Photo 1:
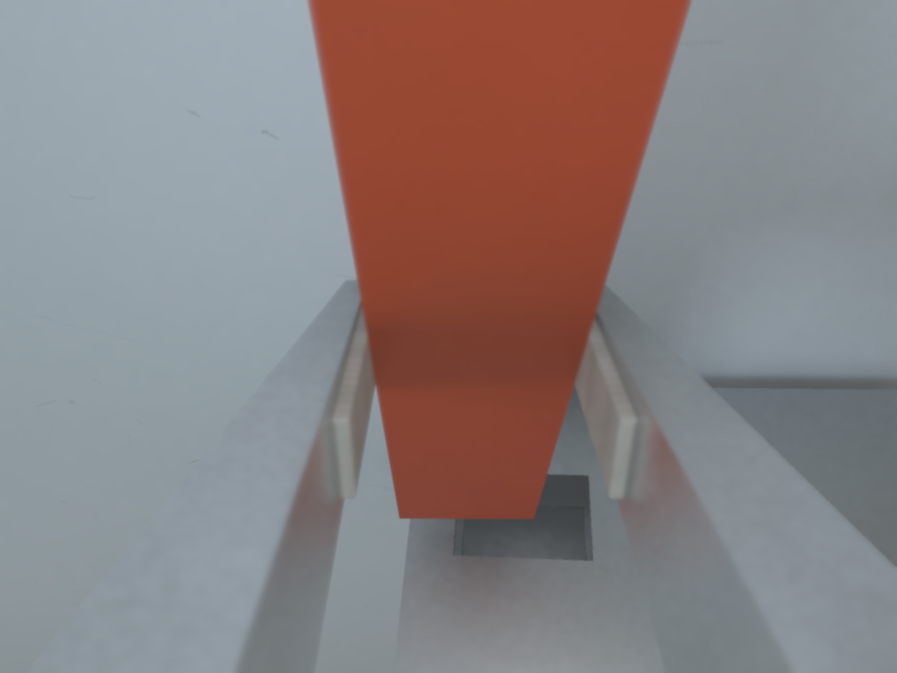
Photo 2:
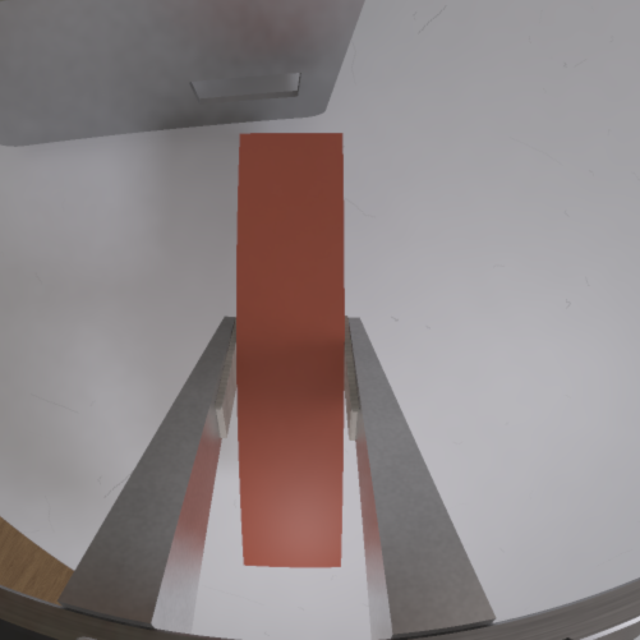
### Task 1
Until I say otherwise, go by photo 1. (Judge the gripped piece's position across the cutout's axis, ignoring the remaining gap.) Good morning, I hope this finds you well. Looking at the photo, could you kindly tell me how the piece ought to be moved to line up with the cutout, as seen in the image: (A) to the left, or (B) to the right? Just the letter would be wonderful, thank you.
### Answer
B
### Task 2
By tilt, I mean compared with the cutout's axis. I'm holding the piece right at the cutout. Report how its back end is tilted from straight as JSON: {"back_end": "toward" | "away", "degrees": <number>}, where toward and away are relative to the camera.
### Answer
{"back_end": "toward", "degrees": 3}
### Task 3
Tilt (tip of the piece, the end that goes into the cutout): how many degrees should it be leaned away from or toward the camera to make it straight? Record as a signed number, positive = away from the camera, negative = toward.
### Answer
-3°
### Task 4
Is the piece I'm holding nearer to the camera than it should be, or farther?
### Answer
It's farther than it should be.
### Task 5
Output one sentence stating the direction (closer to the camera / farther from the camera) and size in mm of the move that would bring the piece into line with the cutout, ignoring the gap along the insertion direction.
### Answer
Move it 1.8 mm closer to the camera.
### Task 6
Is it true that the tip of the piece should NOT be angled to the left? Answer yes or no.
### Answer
yes
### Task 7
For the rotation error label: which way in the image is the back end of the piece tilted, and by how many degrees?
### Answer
Right, 5°
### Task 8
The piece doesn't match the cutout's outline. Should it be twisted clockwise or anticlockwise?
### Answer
clockwise
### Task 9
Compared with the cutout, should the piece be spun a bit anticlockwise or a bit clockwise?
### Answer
clockwise
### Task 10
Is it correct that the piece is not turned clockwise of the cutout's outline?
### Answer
Yes
